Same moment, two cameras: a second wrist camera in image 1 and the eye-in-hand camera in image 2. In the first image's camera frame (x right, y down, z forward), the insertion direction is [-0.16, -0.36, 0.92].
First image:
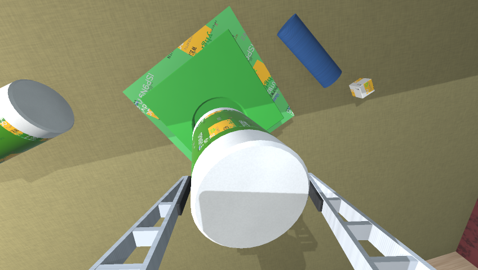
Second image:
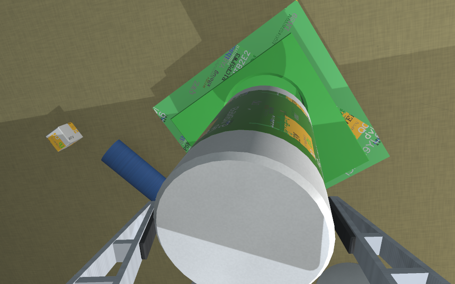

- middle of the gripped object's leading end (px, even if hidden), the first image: [224, 137]
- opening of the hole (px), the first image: [220, 125]
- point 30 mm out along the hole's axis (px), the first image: [222, 133]
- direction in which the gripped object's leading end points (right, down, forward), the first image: [-0.22, -0.29, 0.93]
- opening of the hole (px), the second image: [264, 115]
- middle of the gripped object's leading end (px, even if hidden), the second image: [263, 130]
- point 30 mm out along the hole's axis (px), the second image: [264, 125]
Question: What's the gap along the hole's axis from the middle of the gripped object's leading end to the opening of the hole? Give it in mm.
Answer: Hard to tell from this far: roughly 25 to 49 mm. A closer look would settle it.
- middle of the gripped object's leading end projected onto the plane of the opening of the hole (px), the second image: [264, 116]
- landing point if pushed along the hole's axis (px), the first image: [220, 124]
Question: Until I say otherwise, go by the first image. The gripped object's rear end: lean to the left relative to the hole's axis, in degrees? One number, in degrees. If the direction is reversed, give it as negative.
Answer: -4.3
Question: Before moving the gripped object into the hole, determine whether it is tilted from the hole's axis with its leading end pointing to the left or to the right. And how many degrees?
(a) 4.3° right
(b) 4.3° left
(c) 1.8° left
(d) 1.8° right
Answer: b
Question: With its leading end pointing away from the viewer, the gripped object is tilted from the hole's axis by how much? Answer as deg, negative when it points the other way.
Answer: 3.7
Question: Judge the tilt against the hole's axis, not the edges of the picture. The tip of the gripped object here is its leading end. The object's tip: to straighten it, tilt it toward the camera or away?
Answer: Toward, by 3.7°.
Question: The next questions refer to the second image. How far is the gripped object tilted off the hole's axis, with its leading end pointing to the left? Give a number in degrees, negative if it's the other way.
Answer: -3.6
